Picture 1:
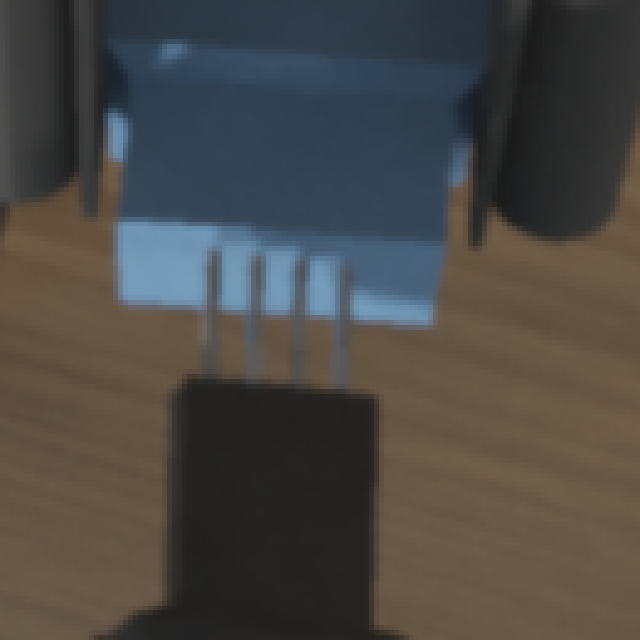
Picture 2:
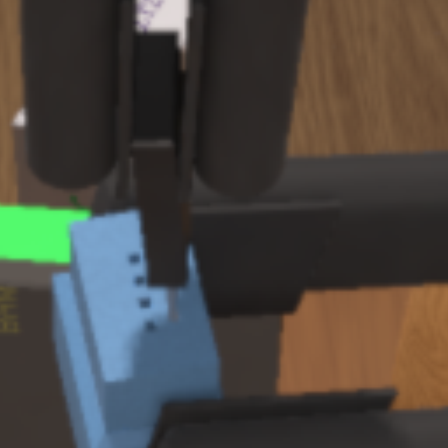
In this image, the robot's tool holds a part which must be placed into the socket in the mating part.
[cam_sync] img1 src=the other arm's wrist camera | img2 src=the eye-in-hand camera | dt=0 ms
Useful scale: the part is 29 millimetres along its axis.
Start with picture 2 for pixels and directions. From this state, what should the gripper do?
Swing the part's back end 5° to the right and 4° further from the camera, pivoting on its leading end. Roll it 14° anticlockwise, as seen from its back end. Move the part 3.0 mm to the left and 0.7 mm nearer to the camera. Then slide it straight in.

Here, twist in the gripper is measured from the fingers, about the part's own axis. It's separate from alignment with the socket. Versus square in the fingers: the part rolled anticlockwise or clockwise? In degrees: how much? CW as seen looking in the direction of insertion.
0°
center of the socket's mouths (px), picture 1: (278, 273)
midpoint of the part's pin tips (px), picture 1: (279, 258)
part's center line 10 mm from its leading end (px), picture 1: (274, 432)
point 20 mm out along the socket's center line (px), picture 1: (251, 606)
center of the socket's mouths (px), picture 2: (142, 291)
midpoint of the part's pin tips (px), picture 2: (175, 282)
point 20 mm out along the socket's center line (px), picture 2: (147, 150)
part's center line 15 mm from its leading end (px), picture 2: (165, 189)
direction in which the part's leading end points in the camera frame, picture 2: [0.11, 0.35, 0.93]
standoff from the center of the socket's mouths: 0.5 mm
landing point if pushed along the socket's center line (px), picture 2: (174, 286)
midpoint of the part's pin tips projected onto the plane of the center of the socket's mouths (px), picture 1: (279, 250)
